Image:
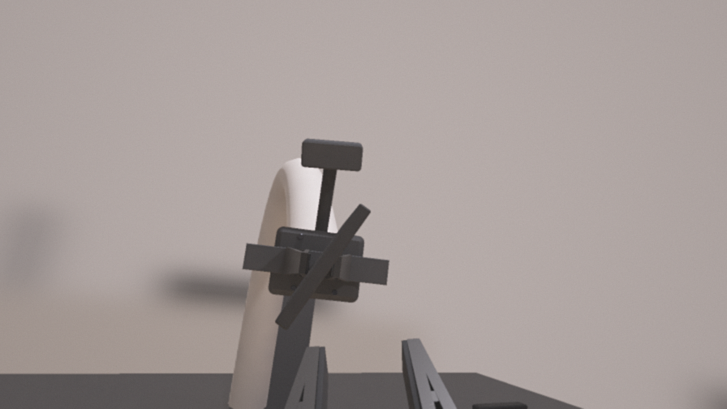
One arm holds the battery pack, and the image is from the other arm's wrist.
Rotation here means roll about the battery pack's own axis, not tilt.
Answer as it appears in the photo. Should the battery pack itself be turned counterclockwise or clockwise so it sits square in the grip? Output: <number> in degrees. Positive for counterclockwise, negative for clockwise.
29
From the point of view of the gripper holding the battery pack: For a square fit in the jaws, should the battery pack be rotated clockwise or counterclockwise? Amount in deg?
29 degrees clockwise
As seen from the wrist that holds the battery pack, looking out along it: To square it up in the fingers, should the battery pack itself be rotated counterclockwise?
No
